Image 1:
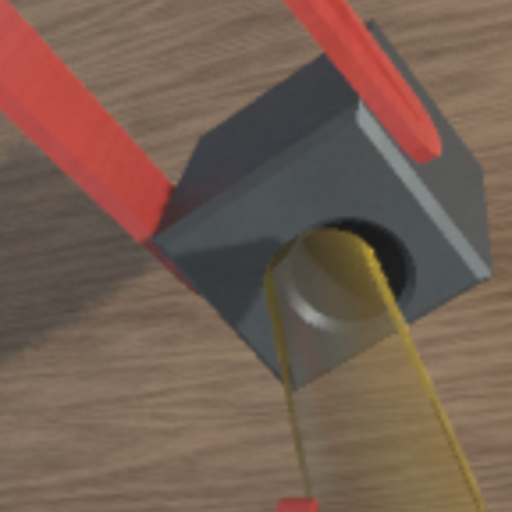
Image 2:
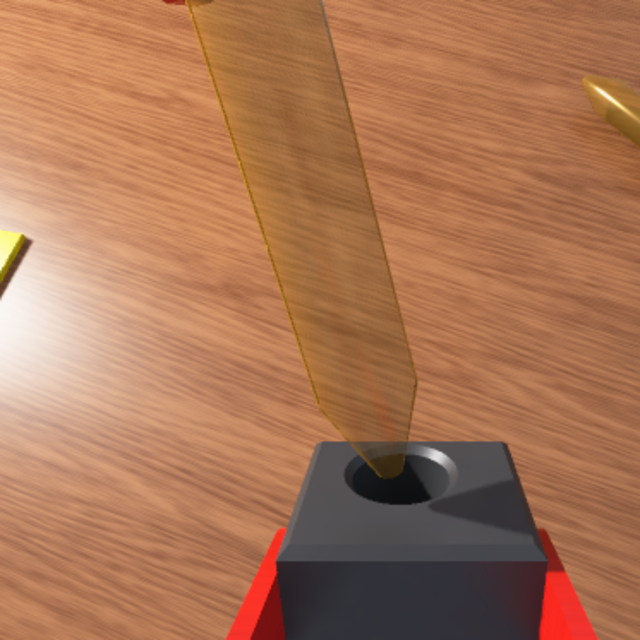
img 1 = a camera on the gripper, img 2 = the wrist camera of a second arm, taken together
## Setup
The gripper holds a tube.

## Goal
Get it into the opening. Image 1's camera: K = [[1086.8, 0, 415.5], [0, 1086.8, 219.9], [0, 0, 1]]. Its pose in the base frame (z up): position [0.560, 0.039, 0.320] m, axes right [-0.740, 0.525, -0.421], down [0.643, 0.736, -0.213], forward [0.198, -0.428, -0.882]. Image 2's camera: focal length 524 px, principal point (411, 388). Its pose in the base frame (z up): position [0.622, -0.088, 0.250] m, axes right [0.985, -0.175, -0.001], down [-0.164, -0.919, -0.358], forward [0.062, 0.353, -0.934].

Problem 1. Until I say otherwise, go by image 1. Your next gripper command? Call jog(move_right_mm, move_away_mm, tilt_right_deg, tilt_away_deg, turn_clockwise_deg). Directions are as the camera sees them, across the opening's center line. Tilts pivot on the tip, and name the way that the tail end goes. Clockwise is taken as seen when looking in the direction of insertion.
jog(9.1, 11.8, -12, 8, 0)
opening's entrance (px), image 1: (348, 277)
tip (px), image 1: (310, 242)
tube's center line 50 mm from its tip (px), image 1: (347, 361)
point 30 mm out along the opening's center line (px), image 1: (338, 356)
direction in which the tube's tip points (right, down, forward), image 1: [-0.21, -0.36, 0.91]
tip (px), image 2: (391, 472)
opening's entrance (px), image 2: (401, 471)
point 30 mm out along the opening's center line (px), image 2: (400, 361)
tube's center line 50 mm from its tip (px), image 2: (326, 248)
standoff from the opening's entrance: 9.0 mm
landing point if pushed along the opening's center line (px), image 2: (391, 505)
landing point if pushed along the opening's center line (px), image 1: (314, 222)
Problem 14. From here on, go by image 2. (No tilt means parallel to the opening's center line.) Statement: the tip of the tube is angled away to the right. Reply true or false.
true
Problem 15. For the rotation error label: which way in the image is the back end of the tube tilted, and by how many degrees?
Left, 13°
